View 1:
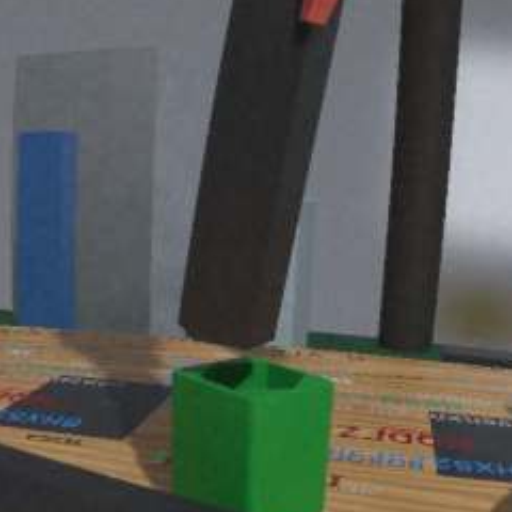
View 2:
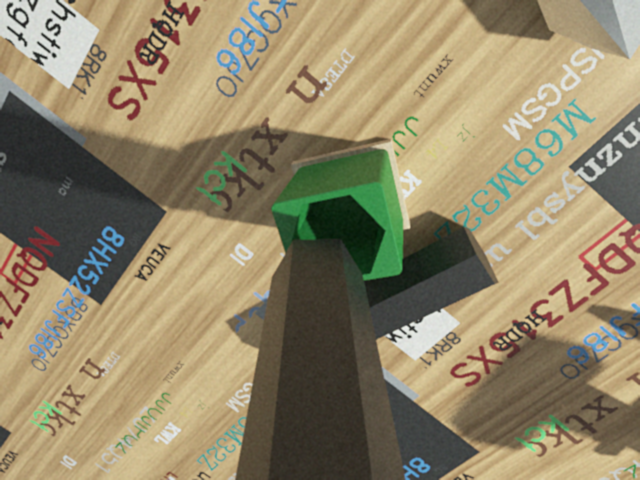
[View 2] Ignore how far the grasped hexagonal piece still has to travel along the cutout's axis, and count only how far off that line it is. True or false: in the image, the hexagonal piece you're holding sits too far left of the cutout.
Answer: True

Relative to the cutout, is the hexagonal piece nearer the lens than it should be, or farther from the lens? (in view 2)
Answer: Farther

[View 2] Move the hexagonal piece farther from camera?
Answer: No

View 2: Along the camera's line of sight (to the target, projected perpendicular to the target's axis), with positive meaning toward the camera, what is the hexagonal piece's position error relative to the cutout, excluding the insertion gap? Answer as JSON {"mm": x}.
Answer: {"mm": -8.9}

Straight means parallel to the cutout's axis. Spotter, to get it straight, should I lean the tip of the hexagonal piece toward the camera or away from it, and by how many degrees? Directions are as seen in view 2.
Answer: Toward the camera, 6°

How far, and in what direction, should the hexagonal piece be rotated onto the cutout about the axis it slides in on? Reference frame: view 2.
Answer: 15 degrees counterclockwise

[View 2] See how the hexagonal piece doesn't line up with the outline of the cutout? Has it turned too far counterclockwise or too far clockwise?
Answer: clockwise

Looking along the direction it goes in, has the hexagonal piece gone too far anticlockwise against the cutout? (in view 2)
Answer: No

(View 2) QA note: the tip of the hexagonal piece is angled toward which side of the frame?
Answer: Left
